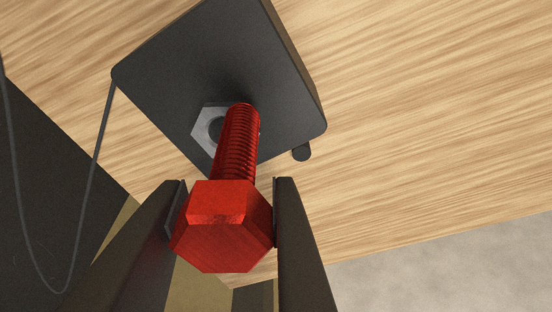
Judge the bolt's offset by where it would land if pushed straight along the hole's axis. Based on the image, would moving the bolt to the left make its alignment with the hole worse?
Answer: No
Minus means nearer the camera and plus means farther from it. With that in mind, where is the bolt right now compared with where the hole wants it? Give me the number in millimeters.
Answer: -14.8 mm
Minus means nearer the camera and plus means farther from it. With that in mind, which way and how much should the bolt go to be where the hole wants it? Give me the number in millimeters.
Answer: +14.8 mm
